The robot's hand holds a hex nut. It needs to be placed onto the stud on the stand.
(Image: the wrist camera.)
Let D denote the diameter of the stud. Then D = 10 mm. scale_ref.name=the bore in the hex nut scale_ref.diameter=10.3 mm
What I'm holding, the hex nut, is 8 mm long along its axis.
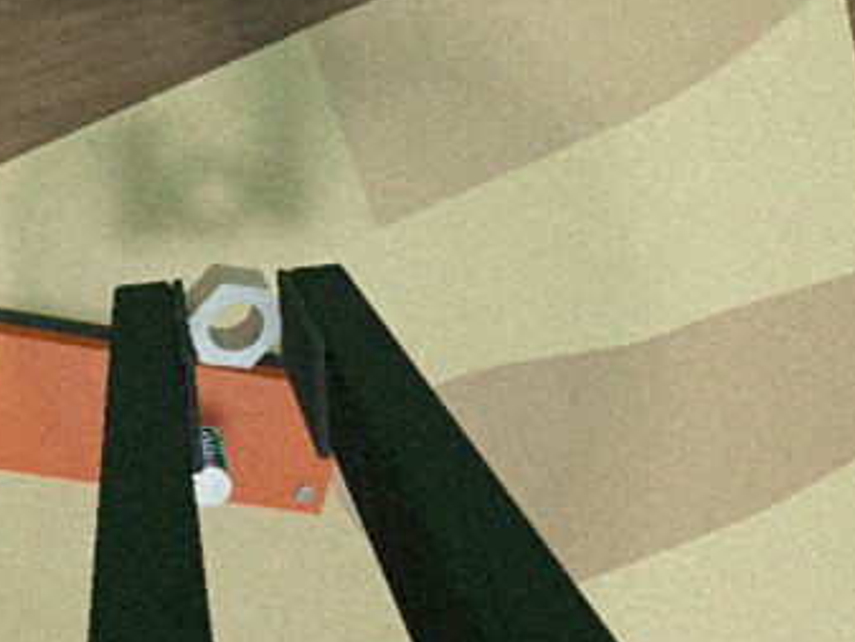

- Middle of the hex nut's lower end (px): (226, 304)
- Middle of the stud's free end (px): (208, 487)
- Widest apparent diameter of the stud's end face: 47 px
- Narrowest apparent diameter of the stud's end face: 40 px
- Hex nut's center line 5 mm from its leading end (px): (232, 317)
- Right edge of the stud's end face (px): (231, 482)
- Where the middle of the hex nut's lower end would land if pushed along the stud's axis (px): (224, 297)
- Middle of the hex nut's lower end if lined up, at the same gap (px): (210, 497)
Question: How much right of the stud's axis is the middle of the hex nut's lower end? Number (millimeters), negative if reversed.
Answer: 10.2
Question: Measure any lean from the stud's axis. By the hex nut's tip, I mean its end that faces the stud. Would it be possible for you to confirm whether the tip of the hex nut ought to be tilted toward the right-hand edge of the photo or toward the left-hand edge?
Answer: It ought to be tilted toward the right-hand edge.
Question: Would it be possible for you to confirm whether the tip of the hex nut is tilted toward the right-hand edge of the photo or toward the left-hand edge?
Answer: It is tilted toward the left-hand edge.
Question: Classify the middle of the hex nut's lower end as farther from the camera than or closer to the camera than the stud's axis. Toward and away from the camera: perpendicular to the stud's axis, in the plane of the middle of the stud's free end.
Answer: Closer
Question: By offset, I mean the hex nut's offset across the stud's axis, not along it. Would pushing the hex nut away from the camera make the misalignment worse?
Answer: No
